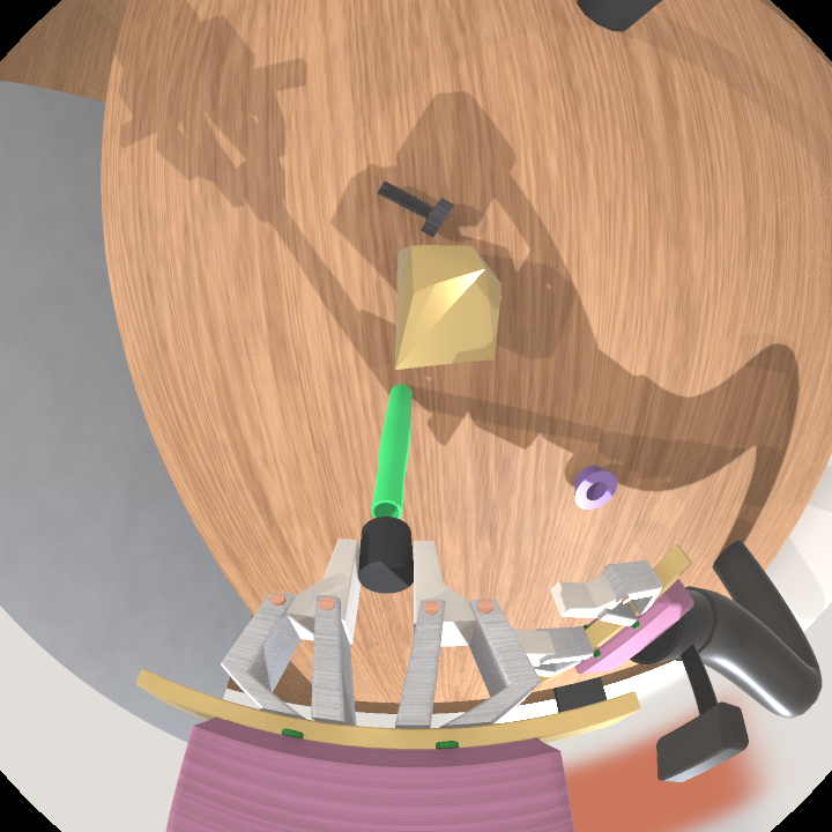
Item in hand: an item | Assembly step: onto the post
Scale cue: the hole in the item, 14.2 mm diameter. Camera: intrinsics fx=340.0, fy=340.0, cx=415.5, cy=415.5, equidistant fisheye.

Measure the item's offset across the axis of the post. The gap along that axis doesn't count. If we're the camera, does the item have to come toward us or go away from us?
toward us

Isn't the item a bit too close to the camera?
No

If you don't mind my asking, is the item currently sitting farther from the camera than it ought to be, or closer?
farther

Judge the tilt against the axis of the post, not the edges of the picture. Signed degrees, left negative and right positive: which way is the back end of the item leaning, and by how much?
+4°

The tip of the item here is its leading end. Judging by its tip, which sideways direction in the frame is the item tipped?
Left

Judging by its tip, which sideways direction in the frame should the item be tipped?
Right

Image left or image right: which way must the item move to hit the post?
Image left
